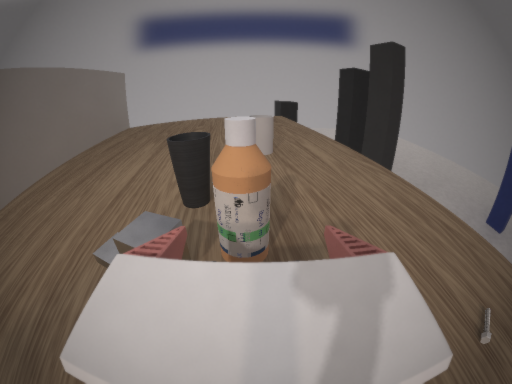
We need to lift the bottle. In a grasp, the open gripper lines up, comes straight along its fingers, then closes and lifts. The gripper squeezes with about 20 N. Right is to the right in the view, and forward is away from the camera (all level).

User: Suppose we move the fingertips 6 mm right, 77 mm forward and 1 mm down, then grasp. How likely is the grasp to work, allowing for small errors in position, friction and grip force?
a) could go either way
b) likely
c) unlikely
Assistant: a
